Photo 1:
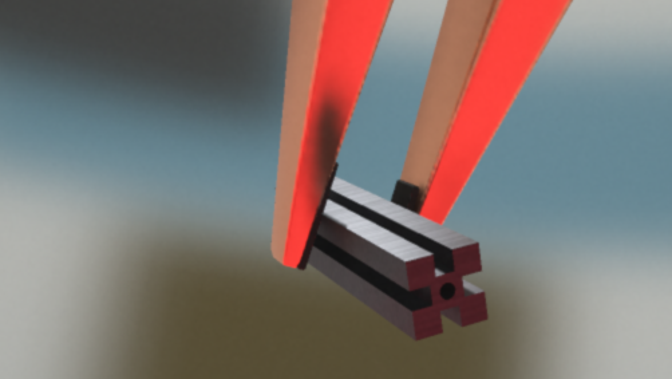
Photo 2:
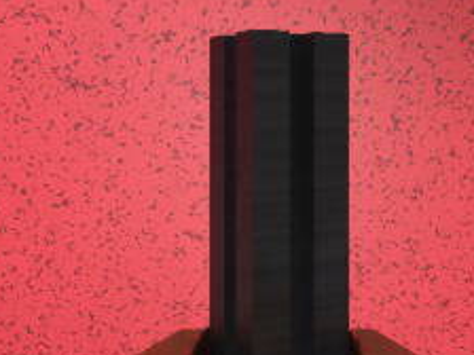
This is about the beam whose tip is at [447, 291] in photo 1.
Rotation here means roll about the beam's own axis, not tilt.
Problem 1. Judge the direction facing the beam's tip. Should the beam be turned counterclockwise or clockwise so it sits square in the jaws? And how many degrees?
27.2° clockwise
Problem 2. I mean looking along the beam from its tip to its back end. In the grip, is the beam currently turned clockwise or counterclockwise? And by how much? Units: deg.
27.2° counterclockwise
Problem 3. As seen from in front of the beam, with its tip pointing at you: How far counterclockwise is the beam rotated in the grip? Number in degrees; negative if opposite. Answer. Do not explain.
27.2
